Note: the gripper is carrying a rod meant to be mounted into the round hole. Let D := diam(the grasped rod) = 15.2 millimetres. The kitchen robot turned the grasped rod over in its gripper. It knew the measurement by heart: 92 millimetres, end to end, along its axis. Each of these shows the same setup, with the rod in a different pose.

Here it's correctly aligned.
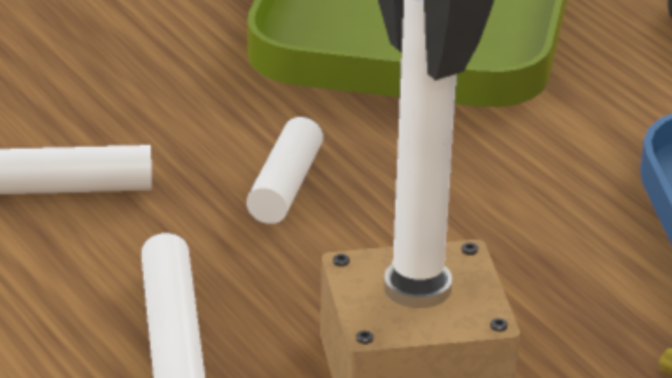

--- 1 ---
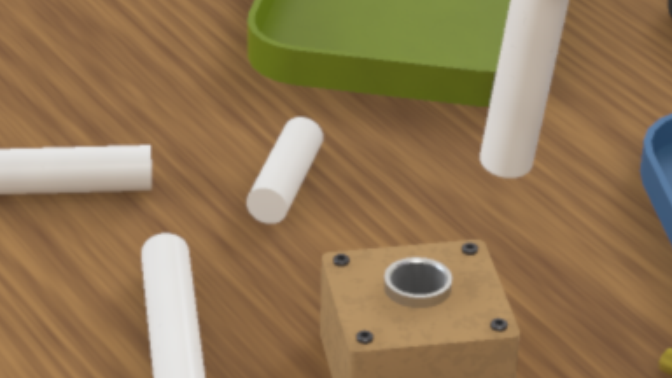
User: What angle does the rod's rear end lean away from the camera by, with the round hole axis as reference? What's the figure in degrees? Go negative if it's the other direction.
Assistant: -9

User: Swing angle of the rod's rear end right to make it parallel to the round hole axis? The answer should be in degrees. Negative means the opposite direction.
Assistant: -5

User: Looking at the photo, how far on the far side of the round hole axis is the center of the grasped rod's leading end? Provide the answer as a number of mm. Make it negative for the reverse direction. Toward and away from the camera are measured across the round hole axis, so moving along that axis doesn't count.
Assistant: +6

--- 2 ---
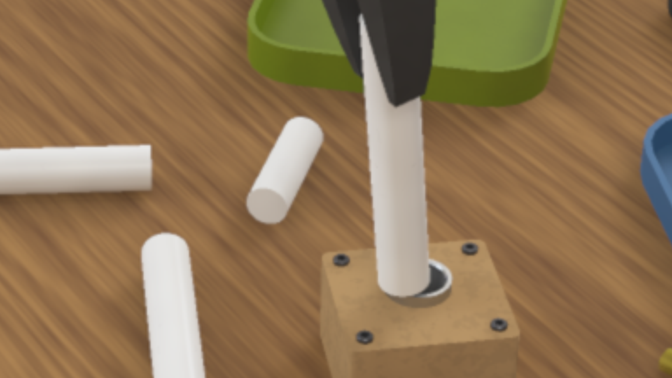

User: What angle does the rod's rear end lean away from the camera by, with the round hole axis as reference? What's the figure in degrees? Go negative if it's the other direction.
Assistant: -3

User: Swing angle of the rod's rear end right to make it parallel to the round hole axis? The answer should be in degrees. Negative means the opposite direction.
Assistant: +5

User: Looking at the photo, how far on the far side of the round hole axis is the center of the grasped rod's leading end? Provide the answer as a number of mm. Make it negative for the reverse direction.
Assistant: -3
